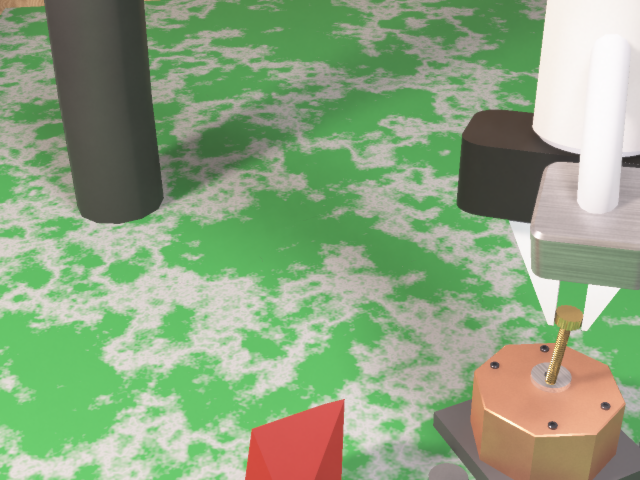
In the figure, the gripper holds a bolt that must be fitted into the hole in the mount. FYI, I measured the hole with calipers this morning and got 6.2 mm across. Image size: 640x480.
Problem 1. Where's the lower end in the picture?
(550, 381)
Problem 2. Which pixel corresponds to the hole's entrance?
(551, 375)
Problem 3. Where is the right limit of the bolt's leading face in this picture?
(555, 383)
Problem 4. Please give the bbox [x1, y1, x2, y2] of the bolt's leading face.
[544, 378, 555, 385]
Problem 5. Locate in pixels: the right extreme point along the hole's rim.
(558, 376)
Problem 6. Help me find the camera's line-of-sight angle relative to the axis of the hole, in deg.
50.8 degrees
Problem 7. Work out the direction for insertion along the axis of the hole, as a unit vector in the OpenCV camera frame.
[0.03, 0.85, 0.53]
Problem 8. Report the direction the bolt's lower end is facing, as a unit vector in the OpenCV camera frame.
[-0.07, 0.83, 0.56]
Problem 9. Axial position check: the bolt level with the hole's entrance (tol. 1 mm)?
yes
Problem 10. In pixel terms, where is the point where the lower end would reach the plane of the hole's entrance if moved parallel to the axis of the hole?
(550, 382)
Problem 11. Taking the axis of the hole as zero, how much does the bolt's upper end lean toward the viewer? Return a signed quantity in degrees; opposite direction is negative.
0.1
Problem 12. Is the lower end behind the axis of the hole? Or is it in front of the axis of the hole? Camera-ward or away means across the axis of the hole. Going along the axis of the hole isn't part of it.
in front
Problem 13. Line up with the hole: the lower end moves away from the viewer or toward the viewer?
away
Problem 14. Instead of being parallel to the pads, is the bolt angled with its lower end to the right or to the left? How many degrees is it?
left, 6.0 degrees
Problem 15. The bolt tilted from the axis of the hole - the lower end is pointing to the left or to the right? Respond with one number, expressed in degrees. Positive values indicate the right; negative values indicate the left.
-6.0
